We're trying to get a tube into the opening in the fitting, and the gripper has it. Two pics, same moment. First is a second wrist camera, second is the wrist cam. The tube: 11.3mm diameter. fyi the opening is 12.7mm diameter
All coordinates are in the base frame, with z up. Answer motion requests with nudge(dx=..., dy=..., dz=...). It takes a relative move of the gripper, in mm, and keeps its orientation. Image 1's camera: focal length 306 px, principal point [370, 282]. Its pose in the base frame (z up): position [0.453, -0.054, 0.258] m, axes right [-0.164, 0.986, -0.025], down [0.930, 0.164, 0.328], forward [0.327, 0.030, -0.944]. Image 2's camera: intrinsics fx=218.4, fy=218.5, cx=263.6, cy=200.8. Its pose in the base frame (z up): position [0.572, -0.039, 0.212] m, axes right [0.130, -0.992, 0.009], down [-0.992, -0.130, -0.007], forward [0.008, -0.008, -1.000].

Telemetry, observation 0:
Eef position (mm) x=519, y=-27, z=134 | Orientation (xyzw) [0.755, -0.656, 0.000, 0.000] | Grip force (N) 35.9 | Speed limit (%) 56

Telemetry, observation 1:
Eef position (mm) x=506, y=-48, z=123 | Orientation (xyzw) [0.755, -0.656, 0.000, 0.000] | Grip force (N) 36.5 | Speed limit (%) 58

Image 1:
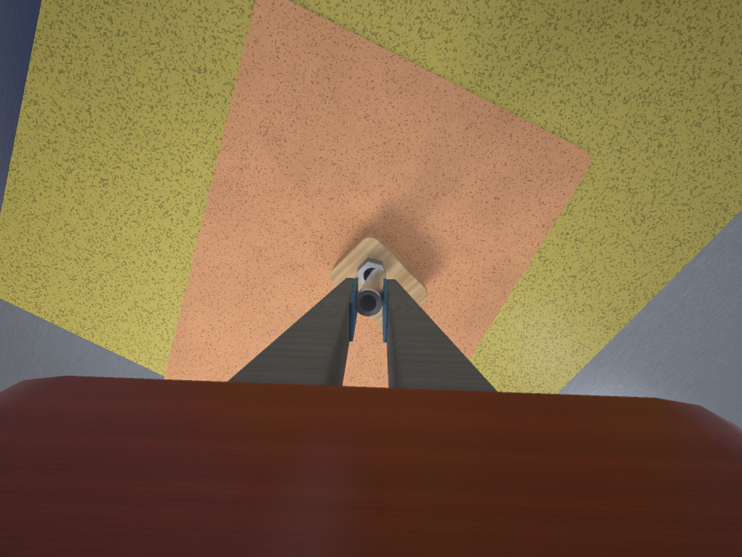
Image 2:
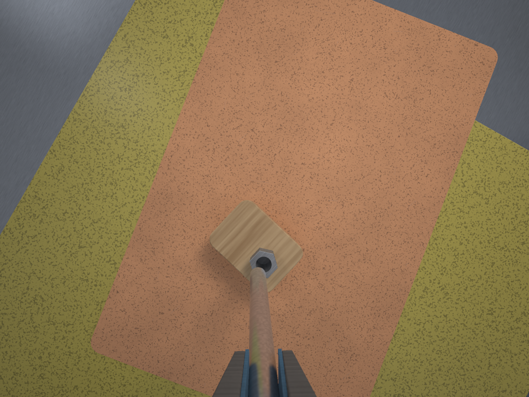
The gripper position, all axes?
x=506, y=-48, z=123

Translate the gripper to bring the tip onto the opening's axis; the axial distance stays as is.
nudge(dx=4, dy=-4, dz=0)
